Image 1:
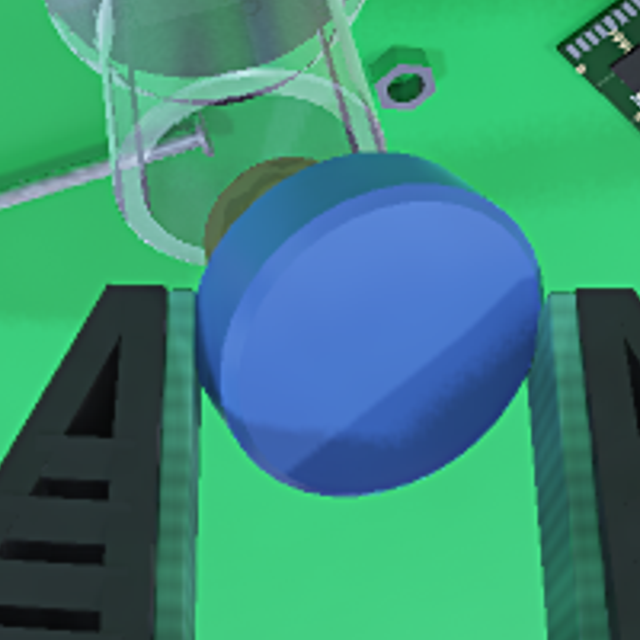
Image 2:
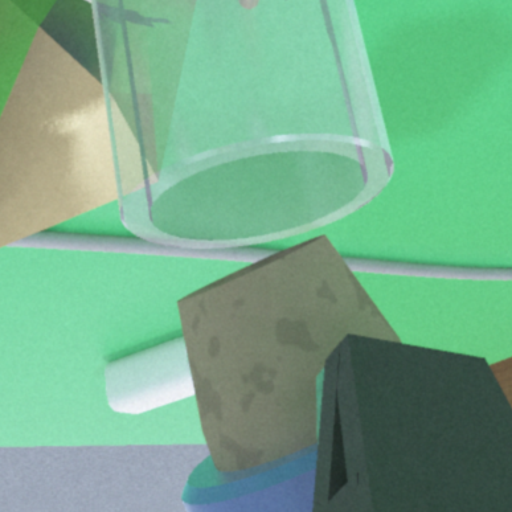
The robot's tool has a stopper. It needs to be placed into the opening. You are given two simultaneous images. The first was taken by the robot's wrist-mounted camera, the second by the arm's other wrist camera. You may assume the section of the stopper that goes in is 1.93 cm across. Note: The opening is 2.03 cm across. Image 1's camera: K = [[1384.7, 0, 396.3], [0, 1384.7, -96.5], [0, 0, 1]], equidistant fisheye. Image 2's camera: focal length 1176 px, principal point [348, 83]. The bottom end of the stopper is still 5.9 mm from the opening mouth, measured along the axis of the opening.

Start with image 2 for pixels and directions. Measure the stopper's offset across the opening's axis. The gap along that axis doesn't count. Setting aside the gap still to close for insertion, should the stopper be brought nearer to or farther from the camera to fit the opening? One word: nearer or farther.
nearer
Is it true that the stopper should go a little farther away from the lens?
No
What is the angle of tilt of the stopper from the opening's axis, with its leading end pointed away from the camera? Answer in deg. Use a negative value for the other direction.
-20.5
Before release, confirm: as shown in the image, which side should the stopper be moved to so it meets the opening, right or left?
Right
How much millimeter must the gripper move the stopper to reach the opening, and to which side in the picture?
1.9 mm to the right
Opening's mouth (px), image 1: [251, 178]
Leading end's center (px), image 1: [281, 232]
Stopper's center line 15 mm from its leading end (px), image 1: [349, 305]
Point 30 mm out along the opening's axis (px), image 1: [310, 446]
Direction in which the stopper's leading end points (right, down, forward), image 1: [-0.43, -0.19, 0.88]
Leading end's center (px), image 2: [251, 267]
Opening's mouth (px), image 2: [260, 198]
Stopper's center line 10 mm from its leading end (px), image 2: [296, 370]
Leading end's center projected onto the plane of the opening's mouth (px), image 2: [240, 206]
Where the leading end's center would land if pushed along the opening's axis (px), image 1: [270, 186]
